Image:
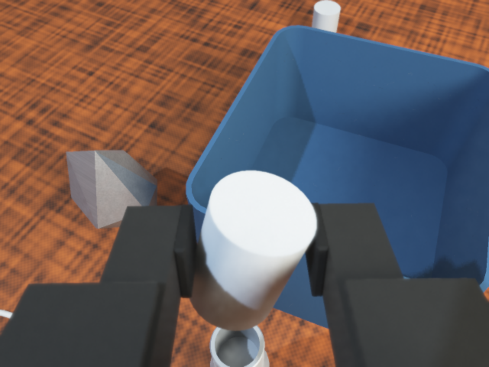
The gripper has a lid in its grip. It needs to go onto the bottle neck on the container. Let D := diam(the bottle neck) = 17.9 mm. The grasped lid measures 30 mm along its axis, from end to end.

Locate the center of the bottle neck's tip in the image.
(237, 343)

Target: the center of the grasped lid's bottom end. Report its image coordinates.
(231, 288)

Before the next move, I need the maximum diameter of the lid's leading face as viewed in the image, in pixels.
89

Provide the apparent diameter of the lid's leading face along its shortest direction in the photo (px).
77

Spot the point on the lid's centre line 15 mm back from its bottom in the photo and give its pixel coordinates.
(246, 253)

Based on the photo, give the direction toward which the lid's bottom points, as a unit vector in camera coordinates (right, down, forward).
[-0.24, 0.70, 0.68]

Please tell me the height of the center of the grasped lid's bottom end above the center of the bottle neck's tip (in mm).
43.4

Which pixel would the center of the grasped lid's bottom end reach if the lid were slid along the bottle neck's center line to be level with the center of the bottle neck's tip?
(237, 340)

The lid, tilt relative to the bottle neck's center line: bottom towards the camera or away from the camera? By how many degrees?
7° towards

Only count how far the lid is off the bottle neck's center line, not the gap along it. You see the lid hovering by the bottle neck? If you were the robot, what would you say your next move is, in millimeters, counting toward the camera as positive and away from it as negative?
+1.1 mm

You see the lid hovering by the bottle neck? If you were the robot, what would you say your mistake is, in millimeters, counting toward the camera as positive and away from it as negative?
-1.1 mm
